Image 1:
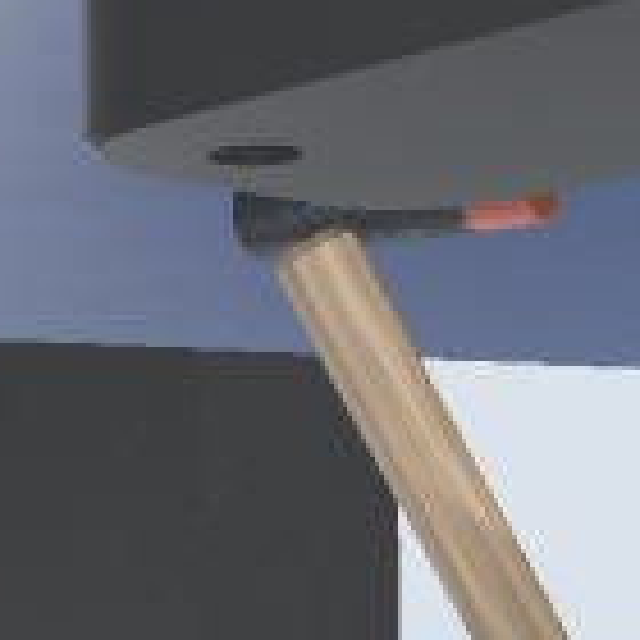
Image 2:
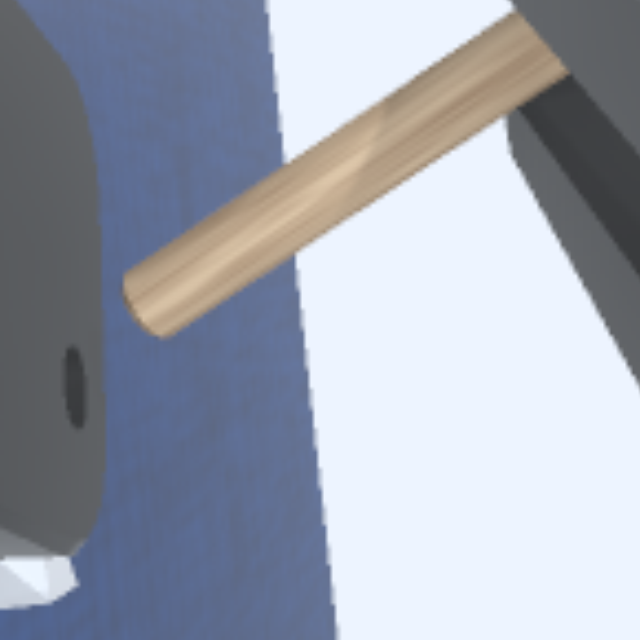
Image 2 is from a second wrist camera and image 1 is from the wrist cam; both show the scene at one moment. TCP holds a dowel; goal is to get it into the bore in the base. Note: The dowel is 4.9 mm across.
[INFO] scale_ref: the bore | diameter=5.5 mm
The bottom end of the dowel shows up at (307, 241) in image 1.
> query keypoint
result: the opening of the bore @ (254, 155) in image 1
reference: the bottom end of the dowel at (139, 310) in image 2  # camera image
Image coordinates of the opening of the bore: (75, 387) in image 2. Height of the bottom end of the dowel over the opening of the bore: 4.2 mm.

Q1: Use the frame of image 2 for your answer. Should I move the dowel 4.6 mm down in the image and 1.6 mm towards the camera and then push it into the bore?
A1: No. Tilt the dowel's tail end 26° down in the image and 11° away from the camera, pivoting on its tip. Then make that move, and push it straight in.
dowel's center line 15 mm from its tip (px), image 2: (326, 184)
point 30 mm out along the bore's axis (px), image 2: (558, 354)
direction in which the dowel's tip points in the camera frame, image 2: [-0.76, 0.58, 0.30]
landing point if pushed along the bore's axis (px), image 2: (76, 315)
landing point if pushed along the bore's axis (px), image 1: (306, 168)
